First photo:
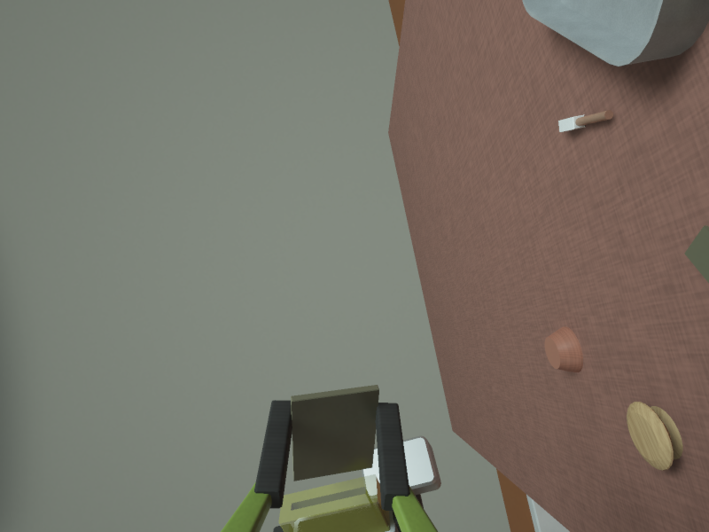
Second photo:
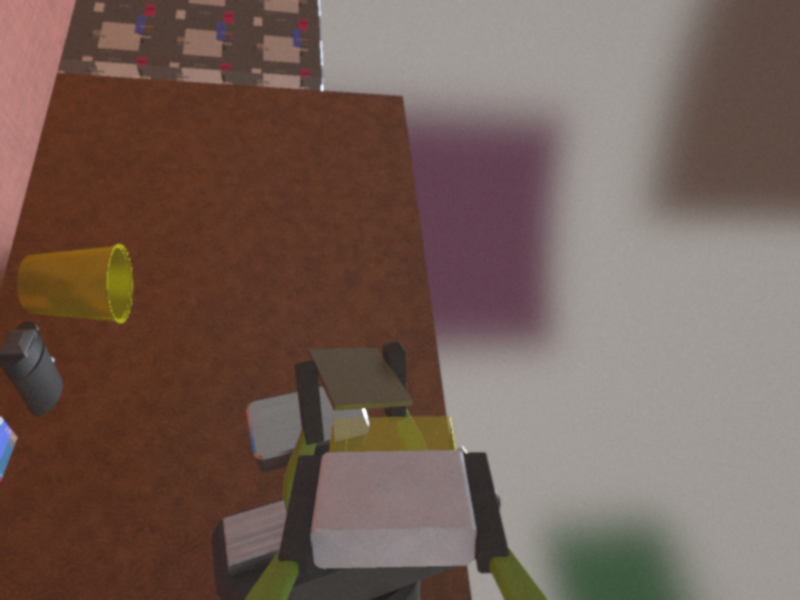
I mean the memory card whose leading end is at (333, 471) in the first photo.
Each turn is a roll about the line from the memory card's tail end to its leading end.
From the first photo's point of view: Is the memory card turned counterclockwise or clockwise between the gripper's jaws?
counterclockwise
